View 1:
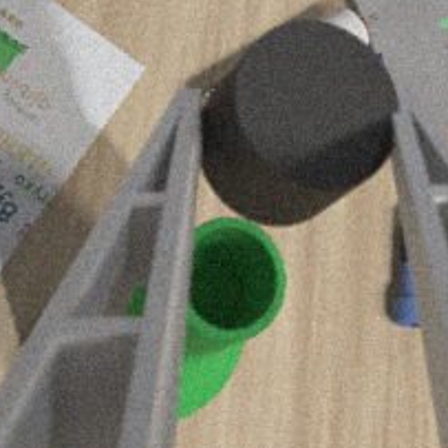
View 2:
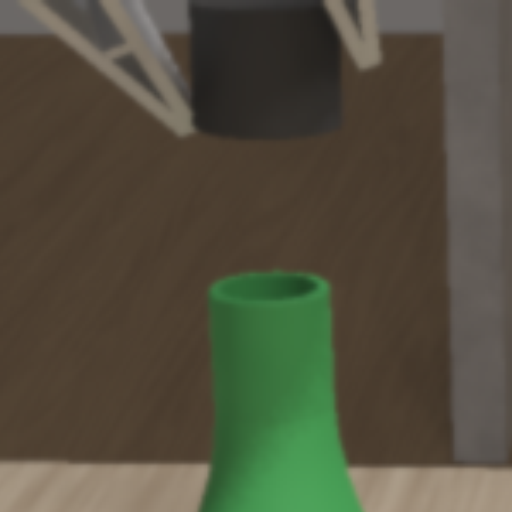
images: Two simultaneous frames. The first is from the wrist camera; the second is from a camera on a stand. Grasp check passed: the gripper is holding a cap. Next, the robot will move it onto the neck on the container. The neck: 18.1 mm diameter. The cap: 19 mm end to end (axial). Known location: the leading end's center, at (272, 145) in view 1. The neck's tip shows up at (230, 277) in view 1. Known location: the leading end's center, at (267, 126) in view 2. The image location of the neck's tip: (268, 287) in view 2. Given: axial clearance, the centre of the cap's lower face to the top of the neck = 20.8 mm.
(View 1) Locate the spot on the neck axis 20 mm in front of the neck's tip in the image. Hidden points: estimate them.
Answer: (270, 254)
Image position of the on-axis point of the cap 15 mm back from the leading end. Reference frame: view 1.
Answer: (309, 111)
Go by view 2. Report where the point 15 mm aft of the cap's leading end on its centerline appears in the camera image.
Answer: (265, 25)
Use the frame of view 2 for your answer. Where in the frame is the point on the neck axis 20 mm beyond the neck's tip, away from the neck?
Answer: (262, 154)
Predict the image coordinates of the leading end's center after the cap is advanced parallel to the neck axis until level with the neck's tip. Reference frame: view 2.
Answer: (273, 262)
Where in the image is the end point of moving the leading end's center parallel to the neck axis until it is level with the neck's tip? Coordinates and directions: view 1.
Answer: (232, 180)
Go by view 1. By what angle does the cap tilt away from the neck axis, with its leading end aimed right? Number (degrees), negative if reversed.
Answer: -1.2
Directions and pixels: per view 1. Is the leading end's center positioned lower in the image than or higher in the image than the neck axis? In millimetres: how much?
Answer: Higher, 14.6 mm
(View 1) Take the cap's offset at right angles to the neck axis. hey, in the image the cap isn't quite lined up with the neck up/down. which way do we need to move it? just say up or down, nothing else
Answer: down
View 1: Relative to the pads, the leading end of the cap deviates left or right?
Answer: Left
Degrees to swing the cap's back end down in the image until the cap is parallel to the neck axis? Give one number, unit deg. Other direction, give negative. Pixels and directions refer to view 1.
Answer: 2.4
